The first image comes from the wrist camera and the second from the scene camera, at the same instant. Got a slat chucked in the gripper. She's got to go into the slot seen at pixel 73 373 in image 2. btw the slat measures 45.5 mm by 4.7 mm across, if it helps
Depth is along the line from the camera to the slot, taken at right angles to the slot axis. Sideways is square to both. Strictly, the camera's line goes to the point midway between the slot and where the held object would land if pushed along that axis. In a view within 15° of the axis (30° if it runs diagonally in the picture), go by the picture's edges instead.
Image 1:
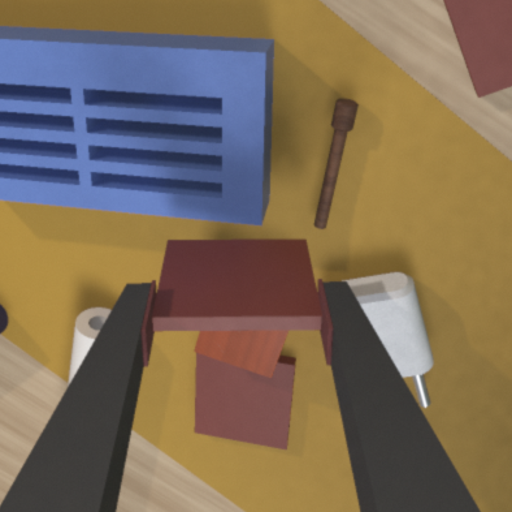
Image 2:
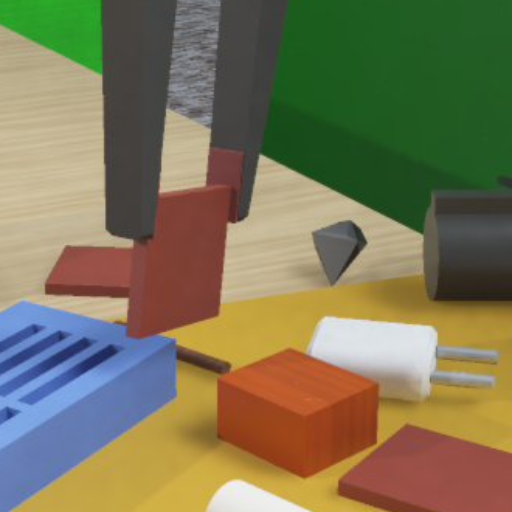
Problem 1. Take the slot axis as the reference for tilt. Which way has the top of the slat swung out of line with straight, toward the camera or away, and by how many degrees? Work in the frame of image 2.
Away from the camera, 9.4°

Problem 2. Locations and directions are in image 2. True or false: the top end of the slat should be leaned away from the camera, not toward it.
False

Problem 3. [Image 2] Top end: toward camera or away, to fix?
toward

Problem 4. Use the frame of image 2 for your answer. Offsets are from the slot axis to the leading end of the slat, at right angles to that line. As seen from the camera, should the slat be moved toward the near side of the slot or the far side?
near

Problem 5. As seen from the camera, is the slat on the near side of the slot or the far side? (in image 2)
far

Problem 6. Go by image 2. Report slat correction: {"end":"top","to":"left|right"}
{"end":"top","to":"left"}

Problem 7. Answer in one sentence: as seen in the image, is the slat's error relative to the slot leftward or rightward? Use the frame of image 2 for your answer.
Its error is rightward.

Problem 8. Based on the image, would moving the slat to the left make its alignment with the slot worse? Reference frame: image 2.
No

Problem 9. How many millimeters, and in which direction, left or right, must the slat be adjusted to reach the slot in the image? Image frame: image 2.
29.8 mm, left
